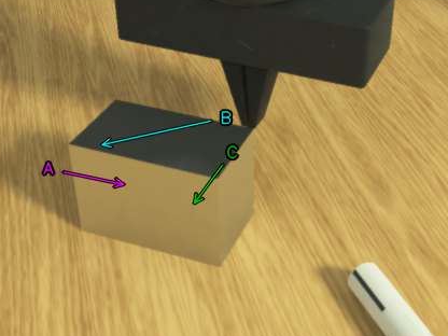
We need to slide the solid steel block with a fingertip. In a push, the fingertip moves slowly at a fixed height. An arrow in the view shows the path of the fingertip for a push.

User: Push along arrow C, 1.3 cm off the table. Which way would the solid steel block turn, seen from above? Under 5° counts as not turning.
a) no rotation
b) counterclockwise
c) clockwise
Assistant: c
